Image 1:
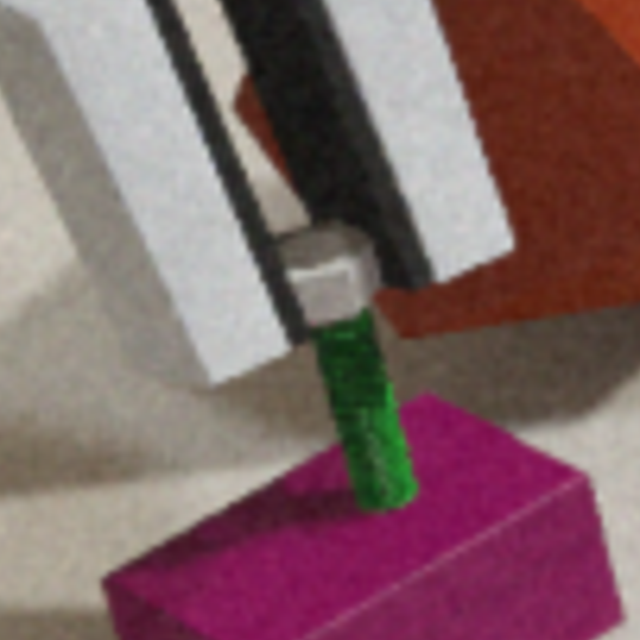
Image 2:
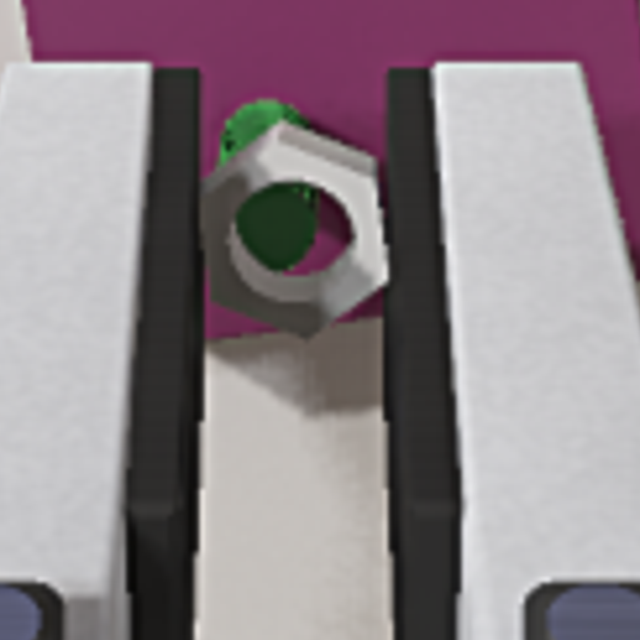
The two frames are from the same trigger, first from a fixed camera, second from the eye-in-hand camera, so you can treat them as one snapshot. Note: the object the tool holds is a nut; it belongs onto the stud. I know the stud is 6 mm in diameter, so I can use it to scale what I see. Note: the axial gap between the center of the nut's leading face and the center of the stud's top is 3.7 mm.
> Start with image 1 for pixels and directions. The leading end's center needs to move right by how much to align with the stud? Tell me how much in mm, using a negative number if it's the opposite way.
1.1

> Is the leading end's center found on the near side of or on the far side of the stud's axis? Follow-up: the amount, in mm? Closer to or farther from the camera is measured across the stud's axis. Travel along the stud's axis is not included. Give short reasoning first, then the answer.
Image 1: leading end at [321, 299], stud at [339, 319]
Image 2: leading end at [295, 216], stud at [264, 227]
Let g be the gap along the axis, d the offset away from image 1's camera, and s the offset to the right in image 1
s ≈ -1.1 mm
In image 1 it looks 2.2 mm out along the axis: 0.87 g + 0.5 d = 2.2
In image 2 it looks -0.6 mm out along the axis: 0.26 g + 0.92 d - 0.31 s = -0.6
Solving: g = 3.7 mm, d = -2.1 mm
Answer: 2.1 mm to the near side

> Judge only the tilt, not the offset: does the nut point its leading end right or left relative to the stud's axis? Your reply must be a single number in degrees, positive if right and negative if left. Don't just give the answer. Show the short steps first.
Leading end at [321, 299]
10 mm back along its center line: [300, 204]
If it were straight, that would be at [296, 206]
The difference has a component of 3.7 px right
At about 11.31 px/mm, that's 3.7 / 11.31 = 0.3 mm
Its tail end leans asin(0.3 / 10) = 2° that way, so its leading end points left
Answer: -2
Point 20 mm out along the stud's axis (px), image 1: [290, 132]
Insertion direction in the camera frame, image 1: [0.13, 0.84, 0.53]
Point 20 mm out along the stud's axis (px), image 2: [260, 332]
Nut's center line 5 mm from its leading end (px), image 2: [292, 240]
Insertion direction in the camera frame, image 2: [0.00, -0.14, 0.99]
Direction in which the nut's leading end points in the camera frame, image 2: [0.03, -0.14, 0.99]
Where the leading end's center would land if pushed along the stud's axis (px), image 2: [295, 199]
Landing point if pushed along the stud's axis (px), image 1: [331, 333]
